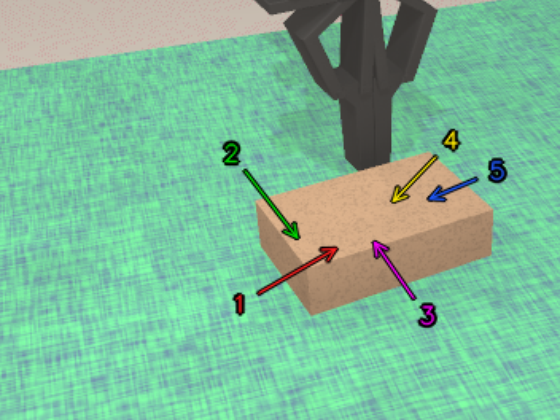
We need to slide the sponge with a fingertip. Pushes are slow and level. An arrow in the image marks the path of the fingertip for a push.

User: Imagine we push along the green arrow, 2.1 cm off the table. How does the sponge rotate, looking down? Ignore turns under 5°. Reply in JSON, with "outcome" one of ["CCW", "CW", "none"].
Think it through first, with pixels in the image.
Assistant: The push goes from (245, 171) to (297, 237).
In the image, it goes mostly down.
The center of mass is at (374, 228). Projected to the push's height, it's at (373, 217).
The push's line passes left of the center of mass.
Pushing down, left of the center of mass, turns it counterclockwise.
Answer: {"outcome": "CCW"}
